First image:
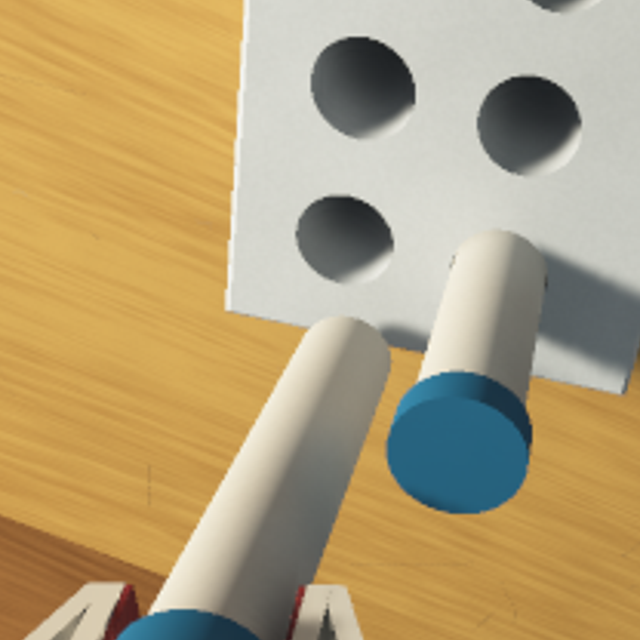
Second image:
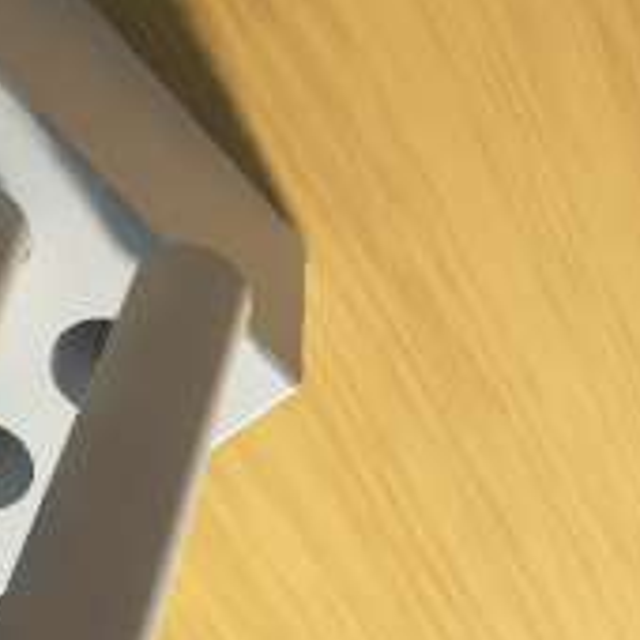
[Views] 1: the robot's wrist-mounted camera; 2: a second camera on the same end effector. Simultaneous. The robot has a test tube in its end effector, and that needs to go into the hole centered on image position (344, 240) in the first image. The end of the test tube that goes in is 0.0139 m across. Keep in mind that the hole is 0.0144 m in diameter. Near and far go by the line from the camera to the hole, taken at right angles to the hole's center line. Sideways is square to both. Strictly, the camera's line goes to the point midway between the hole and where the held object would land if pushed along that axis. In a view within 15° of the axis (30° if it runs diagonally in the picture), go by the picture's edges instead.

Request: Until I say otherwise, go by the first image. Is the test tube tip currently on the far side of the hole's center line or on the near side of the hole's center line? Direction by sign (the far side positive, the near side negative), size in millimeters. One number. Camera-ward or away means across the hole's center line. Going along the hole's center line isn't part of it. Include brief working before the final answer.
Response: The first image: tip at [346, 356], hole at [344, 240]
The second image: tip at [193, 291], hole at [109, 368]
Let g be the gap along the axis, d the offset away from the first image's camera, and s the offset to the right in the first image
s ≈ 7.1 mm
In the first image it looks 15.5 mm out along the axis: 0.48 g + 0.88 d - 0.04 s = 15.5
In the second image it looks -11.1 mm out along the axis: 0.52 g - 0.56 d - 0.65 s = -11.1
Solving: g = 4.3 mm, d = 15.6 mm
Answer: 15.6
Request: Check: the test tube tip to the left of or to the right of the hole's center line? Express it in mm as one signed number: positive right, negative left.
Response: 7.1
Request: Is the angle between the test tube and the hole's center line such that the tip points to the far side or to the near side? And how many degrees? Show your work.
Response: Tip at [346, 356]
50 mm back along its center line: [268, 525]
If it were straight, that would be at [259, 571]
The difference has a component of 43.9 px to the near side
At about 6.39 px/mm, that's 43.9 / 6.39 = 6.9 mm
Its tail end leans asin(6.9 / 50) = 8° that way, so its tip points to the far side
Answer: far side, 8 degrees
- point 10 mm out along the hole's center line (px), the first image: [329, 271]
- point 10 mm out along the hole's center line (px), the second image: [99, 412]
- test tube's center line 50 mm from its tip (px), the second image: [92, 583]
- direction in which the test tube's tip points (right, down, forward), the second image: [0.06, -0.65, 0.76]
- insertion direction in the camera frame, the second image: [-0.06, -0.59, 0.80]
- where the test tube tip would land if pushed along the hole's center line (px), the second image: [195, 274]
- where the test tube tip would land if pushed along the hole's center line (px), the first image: [352, 342]
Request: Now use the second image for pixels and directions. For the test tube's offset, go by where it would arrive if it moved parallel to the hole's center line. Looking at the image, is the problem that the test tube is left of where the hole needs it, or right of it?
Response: It's right of it.
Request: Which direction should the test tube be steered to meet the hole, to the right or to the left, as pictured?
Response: It should be steered to the left.
